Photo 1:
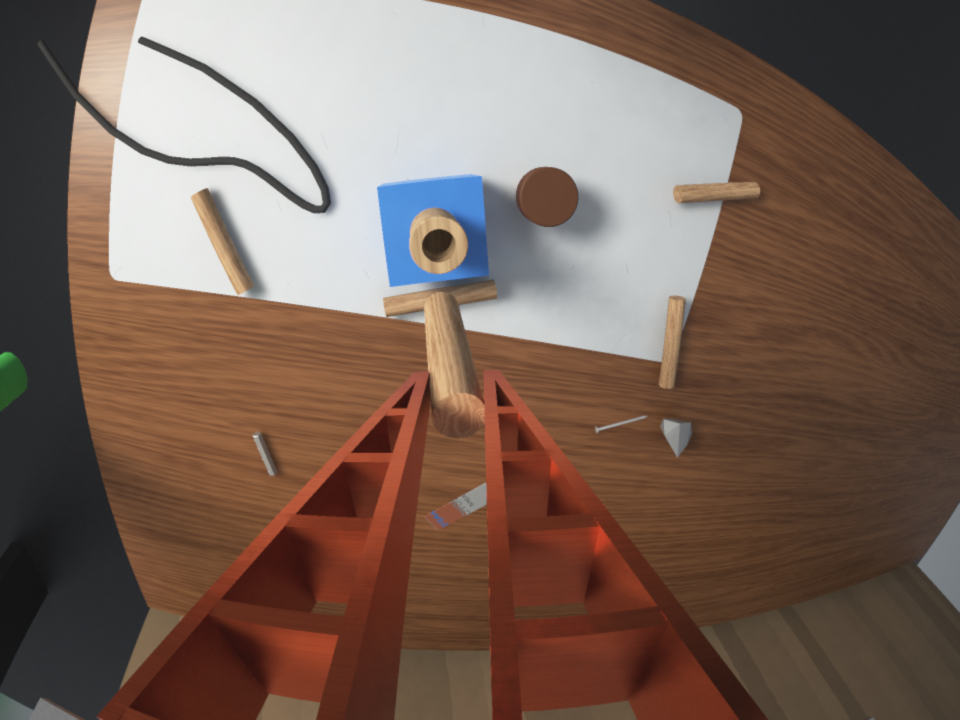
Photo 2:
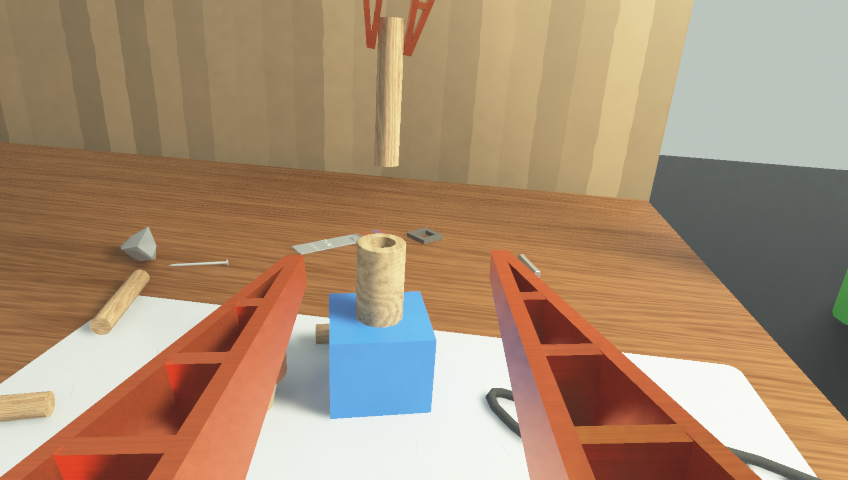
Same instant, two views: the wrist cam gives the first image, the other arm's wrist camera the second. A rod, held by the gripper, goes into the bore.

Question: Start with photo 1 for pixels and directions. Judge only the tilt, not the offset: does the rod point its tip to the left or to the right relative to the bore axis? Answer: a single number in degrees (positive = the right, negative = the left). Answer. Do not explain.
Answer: 0
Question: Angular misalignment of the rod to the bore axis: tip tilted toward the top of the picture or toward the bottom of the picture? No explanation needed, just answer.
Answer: Up
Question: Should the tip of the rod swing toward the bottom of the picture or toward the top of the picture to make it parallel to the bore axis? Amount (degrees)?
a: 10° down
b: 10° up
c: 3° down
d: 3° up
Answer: c
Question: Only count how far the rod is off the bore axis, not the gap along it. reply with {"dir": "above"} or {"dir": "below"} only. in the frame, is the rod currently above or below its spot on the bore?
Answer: {"dir": "below"}
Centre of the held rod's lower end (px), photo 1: (441, 308)
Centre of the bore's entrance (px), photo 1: (439, 245)
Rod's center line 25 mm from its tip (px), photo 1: (445, 333)
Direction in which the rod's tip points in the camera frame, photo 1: [-0.13, -0.45, 0.88]
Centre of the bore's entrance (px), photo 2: (381, 242)
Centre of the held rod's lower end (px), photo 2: (386, 164)
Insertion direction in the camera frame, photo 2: [-0.06, 0.93, 0.37]
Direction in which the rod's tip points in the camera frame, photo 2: [-0.06, 0.95, 0.32]
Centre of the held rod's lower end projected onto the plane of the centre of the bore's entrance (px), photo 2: (383, 230)
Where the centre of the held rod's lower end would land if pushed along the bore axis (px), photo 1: (436, 283)
